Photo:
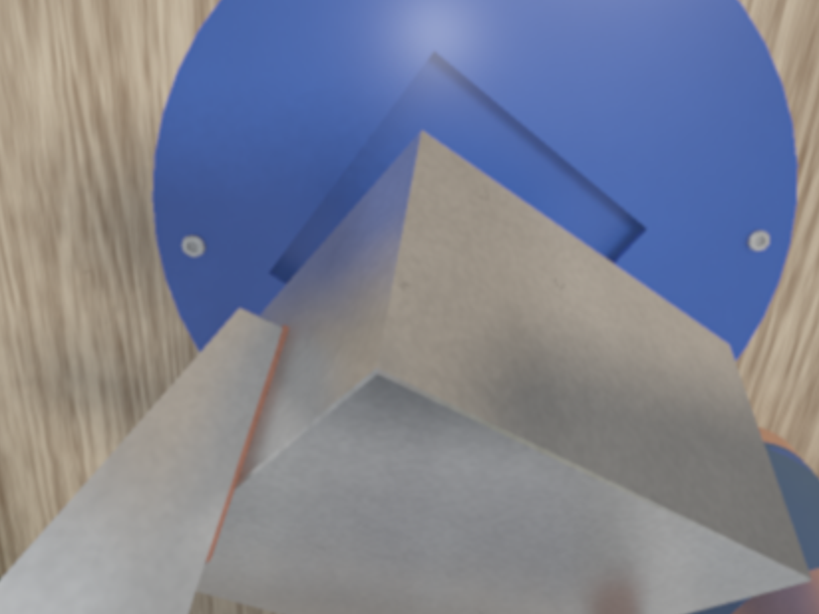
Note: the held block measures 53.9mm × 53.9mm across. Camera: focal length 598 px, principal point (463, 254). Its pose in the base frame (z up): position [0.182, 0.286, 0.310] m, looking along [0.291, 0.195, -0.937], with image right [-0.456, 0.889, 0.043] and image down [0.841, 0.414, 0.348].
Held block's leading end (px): (462, 351)
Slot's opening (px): (458, 250)
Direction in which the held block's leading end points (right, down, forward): [0.05, -0.68, 0.73]
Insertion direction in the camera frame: [-0.04, -0.35, 0.94]
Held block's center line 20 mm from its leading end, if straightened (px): (469, 436)
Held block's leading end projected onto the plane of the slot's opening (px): (454, 255)

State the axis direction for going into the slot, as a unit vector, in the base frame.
[0.00, 0.00, -1.00]

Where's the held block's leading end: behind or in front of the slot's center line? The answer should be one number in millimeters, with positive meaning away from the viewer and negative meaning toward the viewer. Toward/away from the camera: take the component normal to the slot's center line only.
1.0

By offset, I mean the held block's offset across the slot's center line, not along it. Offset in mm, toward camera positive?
-1.0 mm

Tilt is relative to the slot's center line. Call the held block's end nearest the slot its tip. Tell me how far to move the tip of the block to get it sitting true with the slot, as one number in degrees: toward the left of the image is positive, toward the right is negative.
6.9°

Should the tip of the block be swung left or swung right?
It should be swung left.

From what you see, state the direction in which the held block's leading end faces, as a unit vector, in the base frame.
[-0.38, -0.10, -0.92]

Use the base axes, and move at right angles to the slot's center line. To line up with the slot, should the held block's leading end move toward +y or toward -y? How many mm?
0.2 mm +y

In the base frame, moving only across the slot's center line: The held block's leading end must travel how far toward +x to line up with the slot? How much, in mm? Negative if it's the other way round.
-1.4

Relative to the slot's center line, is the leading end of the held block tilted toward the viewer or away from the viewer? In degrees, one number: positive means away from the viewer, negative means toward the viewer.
-22.1
